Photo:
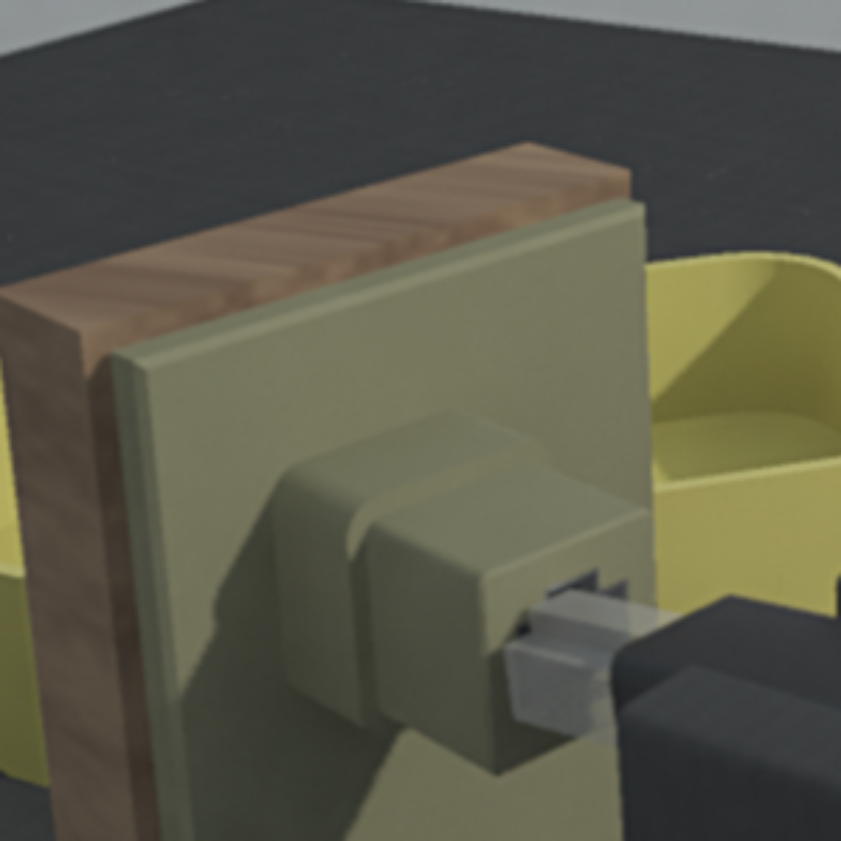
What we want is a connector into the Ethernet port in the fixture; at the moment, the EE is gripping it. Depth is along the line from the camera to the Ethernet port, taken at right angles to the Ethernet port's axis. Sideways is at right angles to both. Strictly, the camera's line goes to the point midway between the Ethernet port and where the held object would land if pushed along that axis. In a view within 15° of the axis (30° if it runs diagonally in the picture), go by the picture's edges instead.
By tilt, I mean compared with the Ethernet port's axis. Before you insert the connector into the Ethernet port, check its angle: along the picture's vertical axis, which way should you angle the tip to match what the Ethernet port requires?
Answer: Up
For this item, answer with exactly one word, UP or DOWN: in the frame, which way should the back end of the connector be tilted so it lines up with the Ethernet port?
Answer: DOWN
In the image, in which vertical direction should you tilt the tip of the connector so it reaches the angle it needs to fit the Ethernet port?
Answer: Up
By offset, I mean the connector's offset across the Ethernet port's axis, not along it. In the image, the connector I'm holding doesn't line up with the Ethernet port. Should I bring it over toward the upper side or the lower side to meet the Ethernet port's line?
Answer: upper
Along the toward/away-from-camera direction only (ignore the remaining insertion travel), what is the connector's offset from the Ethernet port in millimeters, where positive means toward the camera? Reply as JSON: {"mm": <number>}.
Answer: {"mm": 2}
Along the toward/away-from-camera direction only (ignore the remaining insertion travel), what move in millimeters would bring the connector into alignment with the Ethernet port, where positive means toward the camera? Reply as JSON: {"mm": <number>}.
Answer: {"mm": -2}
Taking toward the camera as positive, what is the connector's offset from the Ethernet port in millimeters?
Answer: 2 mm
